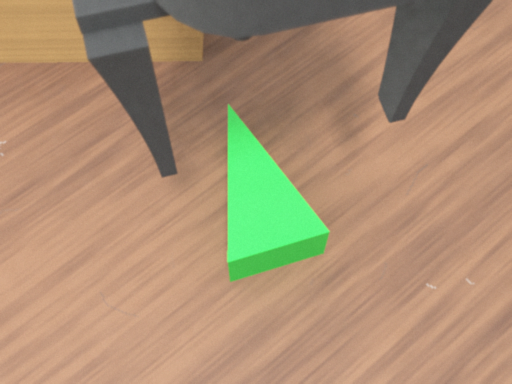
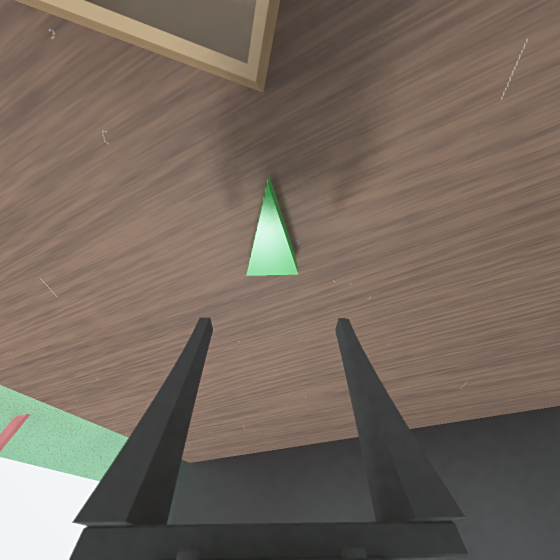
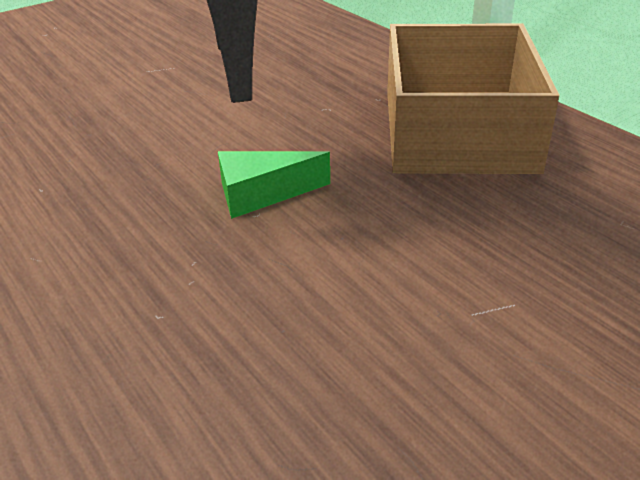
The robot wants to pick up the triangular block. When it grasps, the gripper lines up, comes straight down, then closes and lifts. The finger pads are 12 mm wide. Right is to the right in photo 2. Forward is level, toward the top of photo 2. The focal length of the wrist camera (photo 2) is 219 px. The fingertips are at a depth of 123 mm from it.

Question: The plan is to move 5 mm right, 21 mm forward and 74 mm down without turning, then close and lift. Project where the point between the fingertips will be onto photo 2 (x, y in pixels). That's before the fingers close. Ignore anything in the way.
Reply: (281, 231)

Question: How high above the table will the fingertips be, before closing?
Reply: 16 mm

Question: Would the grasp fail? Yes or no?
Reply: No
